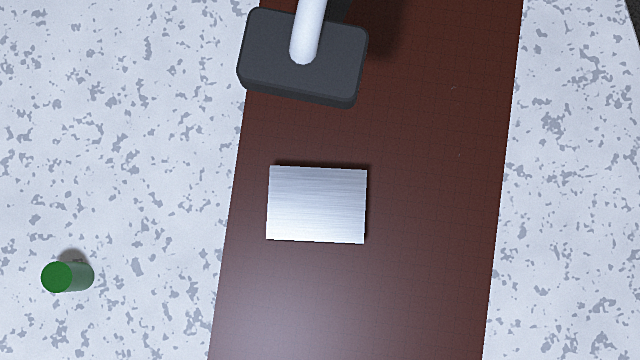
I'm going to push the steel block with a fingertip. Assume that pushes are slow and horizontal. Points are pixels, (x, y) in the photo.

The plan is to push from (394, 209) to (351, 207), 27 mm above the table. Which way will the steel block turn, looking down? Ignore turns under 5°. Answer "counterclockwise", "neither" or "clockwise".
neither
